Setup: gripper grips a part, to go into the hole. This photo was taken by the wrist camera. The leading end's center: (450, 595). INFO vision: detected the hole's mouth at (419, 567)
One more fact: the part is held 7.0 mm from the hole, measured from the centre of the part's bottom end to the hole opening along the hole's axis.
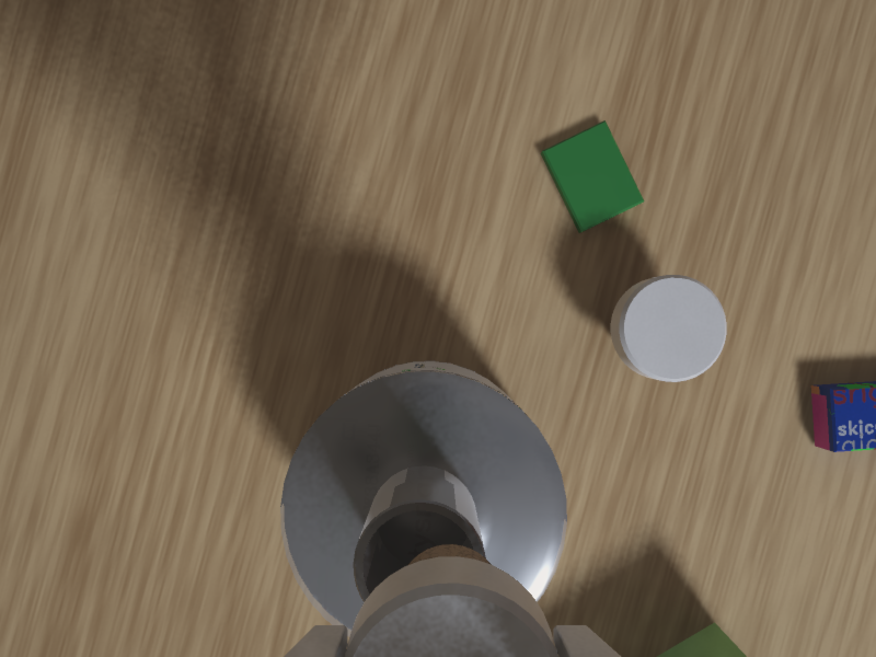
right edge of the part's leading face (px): (501, 596)
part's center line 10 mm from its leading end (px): (450, 631)
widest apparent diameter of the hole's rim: 114 px
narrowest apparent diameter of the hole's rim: 113 px
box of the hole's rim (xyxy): [363, 510, 476, 623]
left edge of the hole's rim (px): (363, 566)
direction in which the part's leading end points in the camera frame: [0.02, -0.04, 1.00]
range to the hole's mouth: 10.6 cm
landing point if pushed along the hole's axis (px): (449, 575)
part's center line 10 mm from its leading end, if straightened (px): (451, 629)

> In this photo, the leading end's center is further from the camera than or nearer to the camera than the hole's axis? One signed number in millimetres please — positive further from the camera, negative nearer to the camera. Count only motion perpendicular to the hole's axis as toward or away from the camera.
1

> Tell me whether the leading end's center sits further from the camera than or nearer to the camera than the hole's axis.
further

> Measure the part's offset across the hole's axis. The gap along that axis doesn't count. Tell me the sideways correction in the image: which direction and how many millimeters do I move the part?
Left, 6 mm

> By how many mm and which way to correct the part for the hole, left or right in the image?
6 mm left

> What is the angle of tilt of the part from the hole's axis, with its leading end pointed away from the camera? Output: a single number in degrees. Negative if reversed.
-2
